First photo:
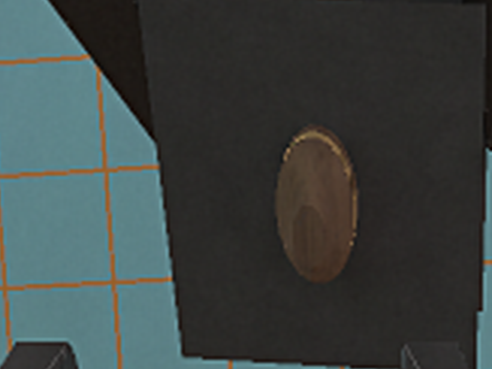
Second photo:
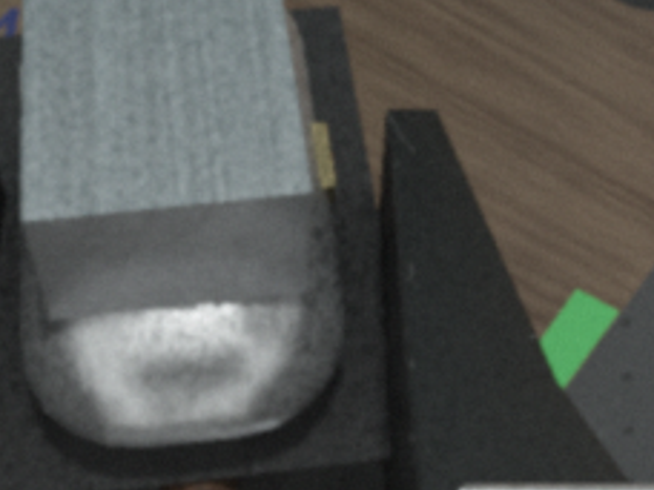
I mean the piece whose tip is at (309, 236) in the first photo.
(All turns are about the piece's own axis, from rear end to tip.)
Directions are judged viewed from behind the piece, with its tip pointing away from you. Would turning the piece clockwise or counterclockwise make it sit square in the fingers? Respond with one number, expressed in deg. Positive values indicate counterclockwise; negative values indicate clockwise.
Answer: -7.1

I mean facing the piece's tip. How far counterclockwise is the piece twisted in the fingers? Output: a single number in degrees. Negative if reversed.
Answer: -7.1

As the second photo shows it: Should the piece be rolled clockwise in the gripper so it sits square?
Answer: yes

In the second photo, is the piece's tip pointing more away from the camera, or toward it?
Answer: away
